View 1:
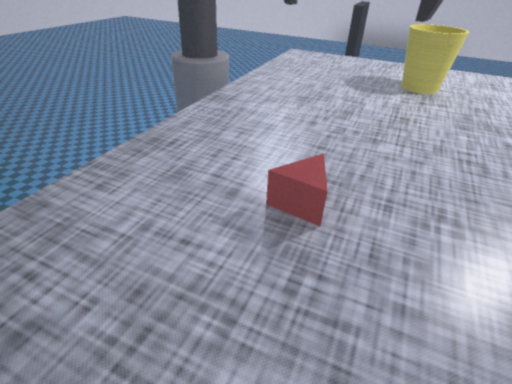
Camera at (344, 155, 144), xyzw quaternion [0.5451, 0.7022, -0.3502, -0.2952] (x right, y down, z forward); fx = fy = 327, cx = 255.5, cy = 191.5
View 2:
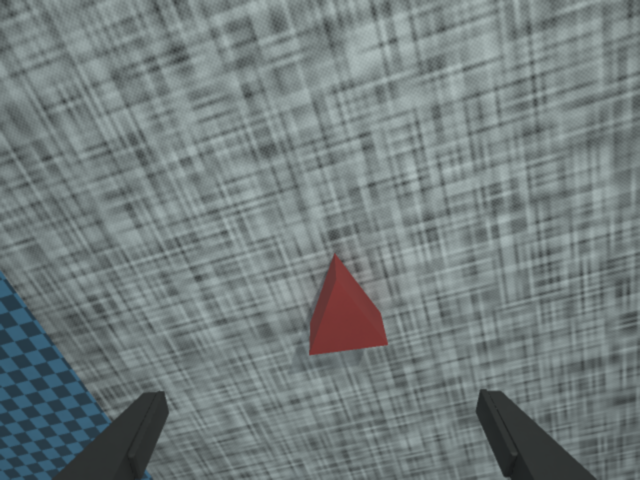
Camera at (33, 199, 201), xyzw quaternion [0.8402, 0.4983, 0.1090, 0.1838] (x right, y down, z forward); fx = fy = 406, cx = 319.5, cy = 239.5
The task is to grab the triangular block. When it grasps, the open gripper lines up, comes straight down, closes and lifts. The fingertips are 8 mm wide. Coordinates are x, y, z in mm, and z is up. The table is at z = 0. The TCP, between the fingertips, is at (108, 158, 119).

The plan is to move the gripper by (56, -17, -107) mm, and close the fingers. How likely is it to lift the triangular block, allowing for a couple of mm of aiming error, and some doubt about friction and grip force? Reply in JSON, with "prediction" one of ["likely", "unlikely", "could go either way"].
{"prediction": "likely"}

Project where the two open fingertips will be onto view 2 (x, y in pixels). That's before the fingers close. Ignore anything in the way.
(268, 330) and (415, 329)
